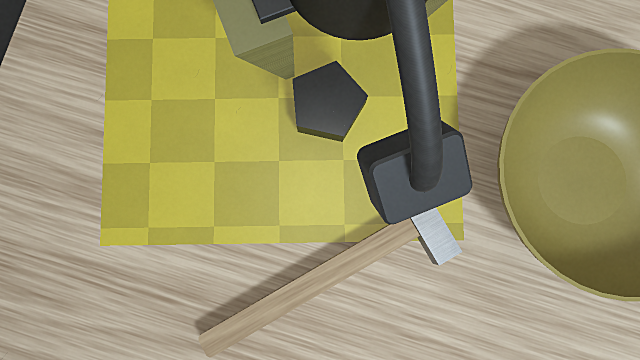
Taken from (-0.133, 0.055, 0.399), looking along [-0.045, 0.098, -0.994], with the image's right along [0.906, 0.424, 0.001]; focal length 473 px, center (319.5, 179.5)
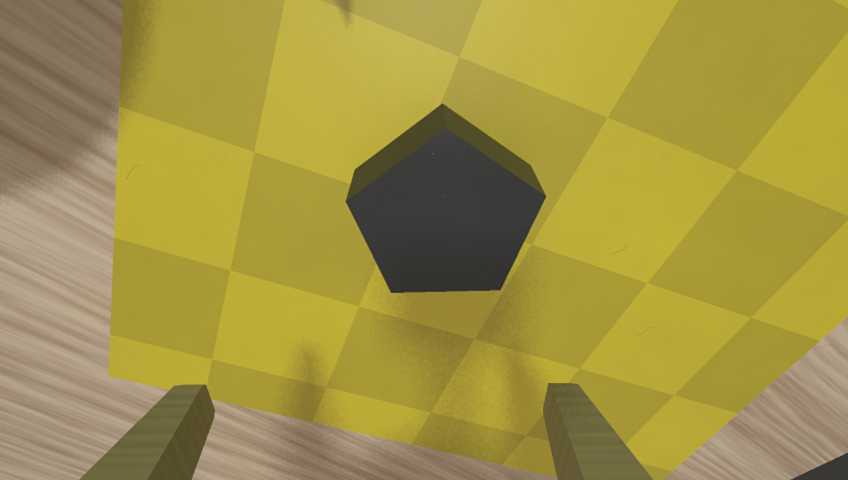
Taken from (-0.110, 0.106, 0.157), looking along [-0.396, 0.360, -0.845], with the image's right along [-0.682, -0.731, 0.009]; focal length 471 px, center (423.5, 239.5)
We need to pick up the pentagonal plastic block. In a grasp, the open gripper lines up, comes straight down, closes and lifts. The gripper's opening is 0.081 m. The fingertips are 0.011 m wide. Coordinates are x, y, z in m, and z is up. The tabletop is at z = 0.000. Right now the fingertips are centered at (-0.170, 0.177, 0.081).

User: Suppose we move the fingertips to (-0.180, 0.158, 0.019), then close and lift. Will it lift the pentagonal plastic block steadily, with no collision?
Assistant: Yes.
